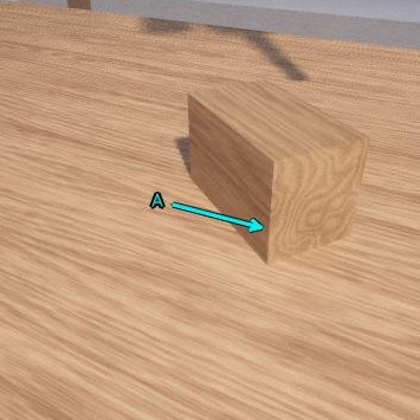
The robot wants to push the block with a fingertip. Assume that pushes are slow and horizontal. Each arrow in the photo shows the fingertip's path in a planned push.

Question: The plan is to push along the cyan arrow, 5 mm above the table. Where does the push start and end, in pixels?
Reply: From [173, 204] to [260, 227]

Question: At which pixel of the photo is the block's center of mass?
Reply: [266, 161]

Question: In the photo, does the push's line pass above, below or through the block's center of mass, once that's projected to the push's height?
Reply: Below it

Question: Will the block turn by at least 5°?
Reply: Yes
